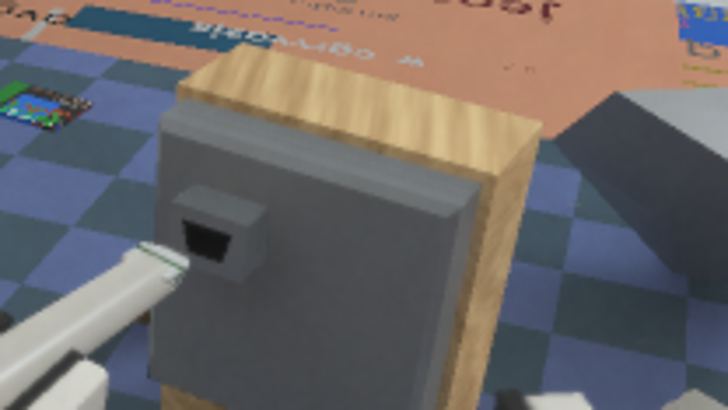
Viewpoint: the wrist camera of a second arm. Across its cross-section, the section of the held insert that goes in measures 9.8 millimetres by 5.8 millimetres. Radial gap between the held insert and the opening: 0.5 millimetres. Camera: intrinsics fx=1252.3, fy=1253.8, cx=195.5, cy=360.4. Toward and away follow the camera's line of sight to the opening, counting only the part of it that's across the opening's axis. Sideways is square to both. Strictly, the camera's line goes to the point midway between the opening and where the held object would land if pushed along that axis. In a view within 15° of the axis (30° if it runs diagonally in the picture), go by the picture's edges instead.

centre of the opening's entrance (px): (205, 242)
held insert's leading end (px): (174, 259)
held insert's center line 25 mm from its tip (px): (100, 308)
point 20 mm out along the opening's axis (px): (150, 288)
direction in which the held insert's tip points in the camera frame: [0.48, -0.39, 0.79]
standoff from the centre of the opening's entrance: 11 mm
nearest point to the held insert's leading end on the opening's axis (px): (175, 267)
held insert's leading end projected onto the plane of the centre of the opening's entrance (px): (204, 234)
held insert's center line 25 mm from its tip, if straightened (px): (98, 321)
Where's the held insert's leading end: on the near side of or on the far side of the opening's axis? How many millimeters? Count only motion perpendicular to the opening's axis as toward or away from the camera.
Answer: 1 mm to the near side
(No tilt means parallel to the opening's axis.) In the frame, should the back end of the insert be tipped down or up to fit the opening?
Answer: down
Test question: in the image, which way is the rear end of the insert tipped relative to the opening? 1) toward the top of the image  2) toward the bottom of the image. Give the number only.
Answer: 1
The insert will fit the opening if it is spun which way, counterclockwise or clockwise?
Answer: counterclockwise
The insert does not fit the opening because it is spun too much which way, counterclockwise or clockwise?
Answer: clockwise
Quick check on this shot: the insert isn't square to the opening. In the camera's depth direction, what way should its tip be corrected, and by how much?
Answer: Toward the camera, 5.3°
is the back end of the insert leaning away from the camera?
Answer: no
